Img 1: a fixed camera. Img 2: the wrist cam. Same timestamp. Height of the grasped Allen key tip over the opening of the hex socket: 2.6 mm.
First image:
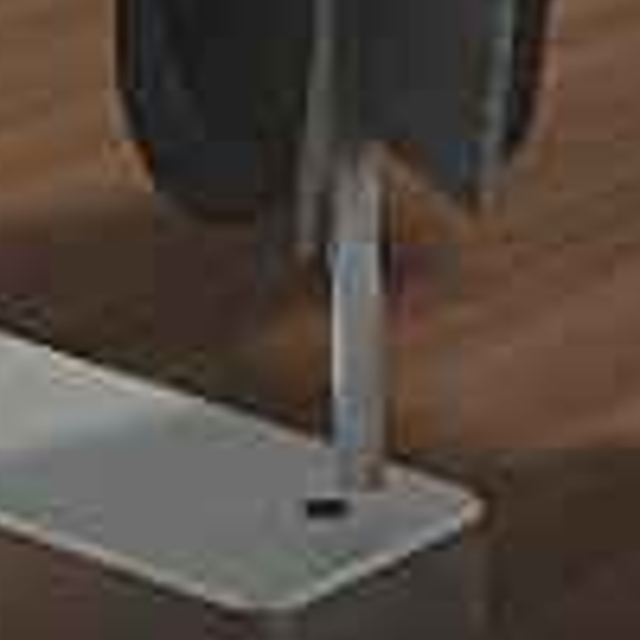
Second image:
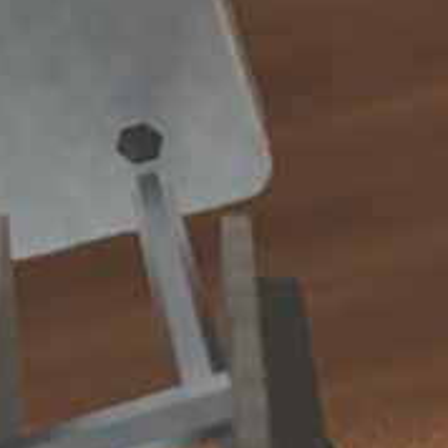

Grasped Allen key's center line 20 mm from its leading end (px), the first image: (354, 237)
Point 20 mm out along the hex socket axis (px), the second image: (139, 265)
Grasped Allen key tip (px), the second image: (151, 189)
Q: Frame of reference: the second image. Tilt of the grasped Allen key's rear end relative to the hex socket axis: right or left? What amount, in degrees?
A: 4.5° right
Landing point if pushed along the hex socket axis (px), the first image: (360, 520)
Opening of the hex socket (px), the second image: (139, 144)
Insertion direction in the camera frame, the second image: [-0.01, -0.48, 0.88]
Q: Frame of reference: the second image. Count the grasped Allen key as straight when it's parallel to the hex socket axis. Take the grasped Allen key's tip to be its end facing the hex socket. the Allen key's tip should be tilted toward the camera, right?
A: yes
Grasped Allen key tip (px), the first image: (360, 489)
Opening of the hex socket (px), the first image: (326, 508)
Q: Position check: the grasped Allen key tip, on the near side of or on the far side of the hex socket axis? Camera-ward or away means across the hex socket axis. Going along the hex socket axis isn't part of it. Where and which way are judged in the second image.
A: Far side
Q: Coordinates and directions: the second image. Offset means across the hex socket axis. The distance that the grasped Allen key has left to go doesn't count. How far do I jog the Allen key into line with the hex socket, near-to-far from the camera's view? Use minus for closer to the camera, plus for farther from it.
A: -3.3 mm
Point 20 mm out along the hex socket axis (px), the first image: (329, 272)
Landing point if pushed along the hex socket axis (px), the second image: (151, 175)
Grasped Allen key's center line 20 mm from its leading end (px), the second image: (173, 275)
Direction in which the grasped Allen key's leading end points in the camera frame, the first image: [0.01, 0.97, 0.23]
